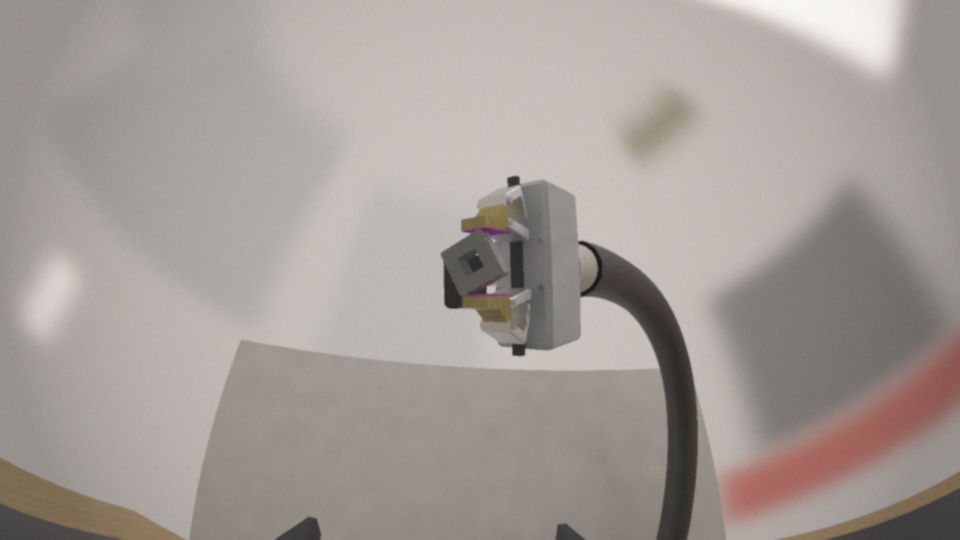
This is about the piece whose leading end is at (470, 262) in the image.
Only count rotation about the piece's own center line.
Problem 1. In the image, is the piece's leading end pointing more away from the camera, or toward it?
Toward
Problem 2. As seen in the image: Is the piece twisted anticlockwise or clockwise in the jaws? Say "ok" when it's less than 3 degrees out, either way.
Anticlockwise
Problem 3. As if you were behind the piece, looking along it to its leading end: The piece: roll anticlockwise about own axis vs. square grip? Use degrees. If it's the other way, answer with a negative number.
-27
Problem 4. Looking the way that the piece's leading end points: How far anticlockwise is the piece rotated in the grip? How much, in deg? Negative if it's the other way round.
-27
